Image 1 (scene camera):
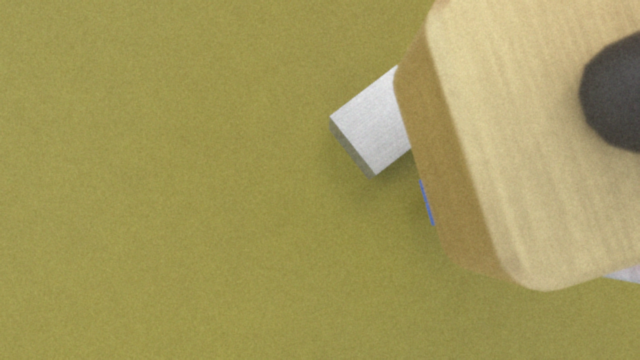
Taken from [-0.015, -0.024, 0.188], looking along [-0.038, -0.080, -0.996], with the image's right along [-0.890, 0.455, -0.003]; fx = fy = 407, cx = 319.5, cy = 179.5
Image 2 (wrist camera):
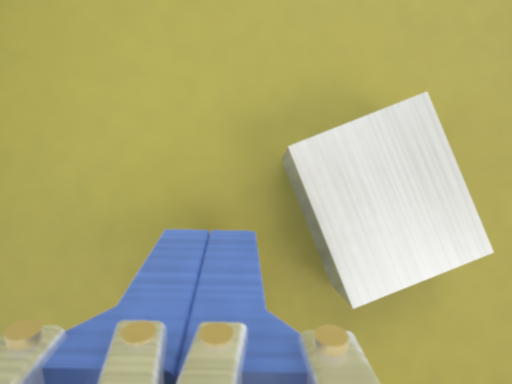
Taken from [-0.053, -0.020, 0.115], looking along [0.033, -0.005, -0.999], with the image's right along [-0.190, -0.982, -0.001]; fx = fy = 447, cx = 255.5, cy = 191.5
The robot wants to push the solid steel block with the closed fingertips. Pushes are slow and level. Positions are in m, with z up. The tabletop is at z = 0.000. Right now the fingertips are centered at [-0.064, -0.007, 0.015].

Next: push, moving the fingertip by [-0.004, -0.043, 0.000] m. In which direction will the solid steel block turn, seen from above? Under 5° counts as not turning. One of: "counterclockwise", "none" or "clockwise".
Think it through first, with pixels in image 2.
The push goes from [210, 268] to [401, 248].
In image 2, it goes mostly right.
The center of mass is at [374, 200].
The push's line passes below the center of mass.
Pushing right, below the center of mass, turns it counterclockwise.
Answer: counterclockwise
